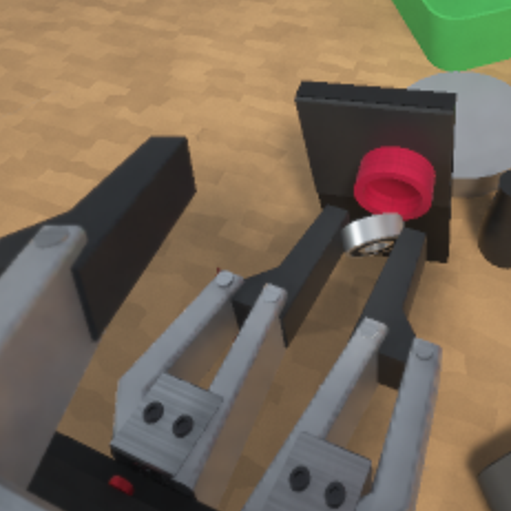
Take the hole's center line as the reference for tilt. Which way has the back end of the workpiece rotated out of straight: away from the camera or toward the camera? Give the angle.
Away from the camera, 15.2°
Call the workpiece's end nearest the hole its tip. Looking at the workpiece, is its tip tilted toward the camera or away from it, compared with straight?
toward
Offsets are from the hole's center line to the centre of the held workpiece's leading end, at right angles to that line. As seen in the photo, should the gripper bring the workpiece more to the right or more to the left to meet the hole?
It should bring it more to the right.
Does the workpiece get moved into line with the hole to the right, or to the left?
right
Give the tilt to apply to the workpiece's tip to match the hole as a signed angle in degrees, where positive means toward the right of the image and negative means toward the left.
+25.6°
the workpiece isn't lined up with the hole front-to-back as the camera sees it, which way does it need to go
back, away from the camera
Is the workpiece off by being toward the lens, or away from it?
Toward the lens, 4.2 mm.
